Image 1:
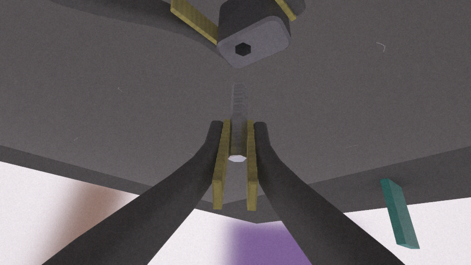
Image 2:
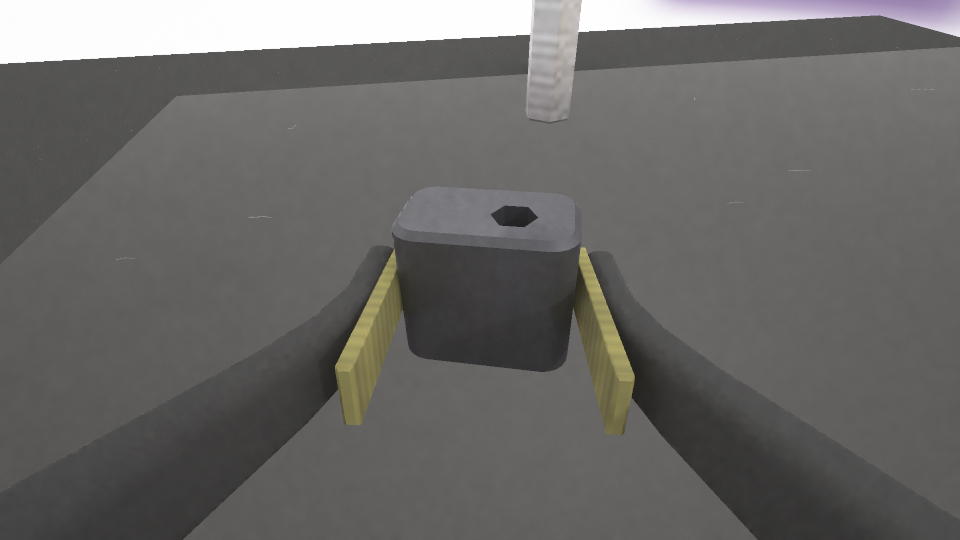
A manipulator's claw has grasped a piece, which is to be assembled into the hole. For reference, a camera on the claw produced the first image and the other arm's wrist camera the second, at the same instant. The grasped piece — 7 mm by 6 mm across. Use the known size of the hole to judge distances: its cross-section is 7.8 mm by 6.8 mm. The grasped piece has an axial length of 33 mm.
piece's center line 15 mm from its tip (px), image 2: [556, 3]
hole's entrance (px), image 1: [243, 49]
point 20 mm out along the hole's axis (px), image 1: [242, 86]
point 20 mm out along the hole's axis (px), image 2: [517, 87]
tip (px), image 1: [240, 85]

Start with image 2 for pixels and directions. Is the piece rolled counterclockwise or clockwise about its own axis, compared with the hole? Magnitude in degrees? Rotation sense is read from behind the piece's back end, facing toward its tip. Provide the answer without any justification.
clockwise, 20 degrees
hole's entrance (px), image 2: [514, 215]
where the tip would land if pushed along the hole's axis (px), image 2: [540, 204]
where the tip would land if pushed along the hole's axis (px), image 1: [240, 59]
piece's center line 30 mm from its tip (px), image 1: [237, 150]
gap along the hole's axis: 14.6 mm
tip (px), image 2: [546, 117]

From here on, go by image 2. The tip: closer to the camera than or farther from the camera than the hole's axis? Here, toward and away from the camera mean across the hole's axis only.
farther

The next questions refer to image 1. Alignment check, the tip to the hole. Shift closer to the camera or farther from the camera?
closer

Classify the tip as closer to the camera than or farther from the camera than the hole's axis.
farther
